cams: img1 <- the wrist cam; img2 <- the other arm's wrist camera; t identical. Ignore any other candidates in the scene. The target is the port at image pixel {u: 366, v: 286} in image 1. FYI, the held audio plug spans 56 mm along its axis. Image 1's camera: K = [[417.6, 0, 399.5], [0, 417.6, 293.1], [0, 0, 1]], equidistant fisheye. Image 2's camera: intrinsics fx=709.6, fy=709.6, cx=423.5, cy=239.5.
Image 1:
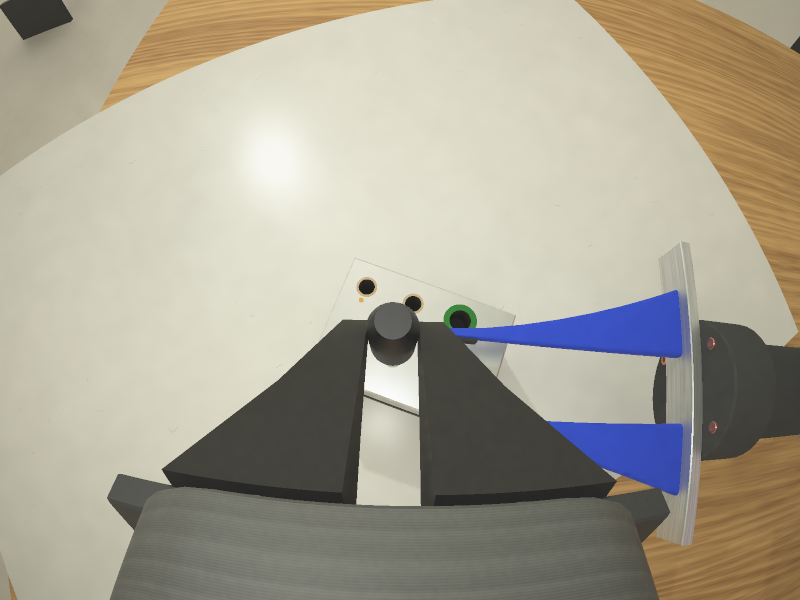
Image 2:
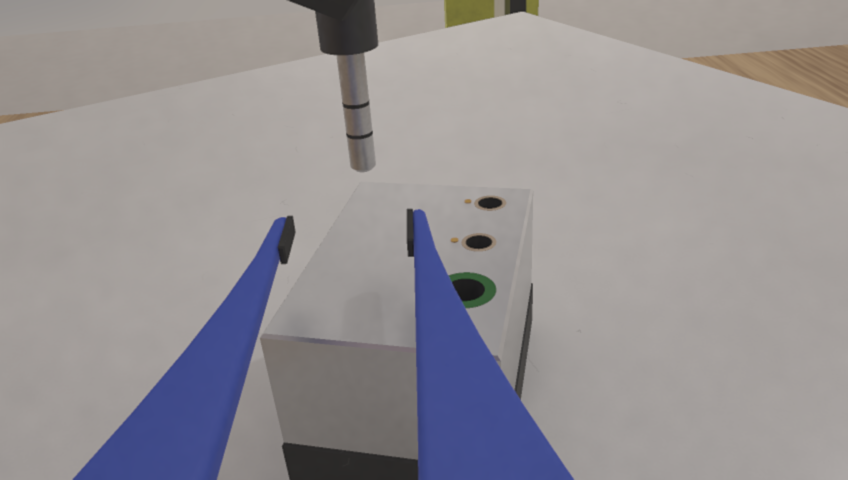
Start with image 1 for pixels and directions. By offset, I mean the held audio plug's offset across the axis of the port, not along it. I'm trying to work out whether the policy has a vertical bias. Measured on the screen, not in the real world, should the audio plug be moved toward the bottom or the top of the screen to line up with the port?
Top
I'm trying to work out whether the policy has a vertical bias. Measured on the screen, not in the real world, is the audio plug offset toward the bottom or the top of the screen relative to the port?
Bottom
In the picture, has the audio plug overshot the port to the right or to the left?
It has overshot to the right.
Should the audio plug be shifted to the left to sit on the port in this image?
Yes
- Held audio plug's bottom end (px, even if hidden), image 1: (392, 359)
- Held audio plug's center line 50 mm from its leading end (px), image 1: (392, 327)
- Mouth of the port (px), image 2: (490, 203)
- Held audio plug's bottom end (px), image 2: (363, 168)
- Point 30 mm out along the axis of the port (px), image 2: (488, 99)
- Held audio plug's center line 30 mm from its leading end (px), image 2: (349, 46)
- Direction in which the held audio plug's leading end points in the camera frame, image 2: [0.06, 0.85, 0.52]
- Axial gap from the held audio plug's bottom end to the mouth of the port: 20.1 mm
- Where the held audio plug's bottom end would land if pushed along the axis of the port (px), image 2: (371, 238)
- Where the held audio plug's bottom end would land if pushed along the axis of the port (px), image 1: (392, 366)
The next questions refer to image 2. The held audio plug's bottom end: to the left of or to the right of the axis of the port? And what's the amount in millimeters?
Left, 32.3 mm
